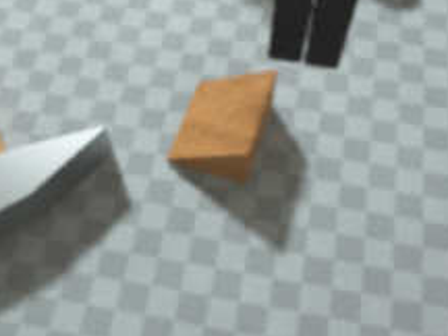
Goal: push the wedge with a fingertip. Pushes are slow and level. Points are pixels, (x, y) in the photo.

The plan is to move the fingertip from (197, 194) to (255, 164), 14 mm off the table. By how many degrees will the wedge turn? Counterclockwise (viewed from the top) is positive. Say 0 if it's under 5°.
23
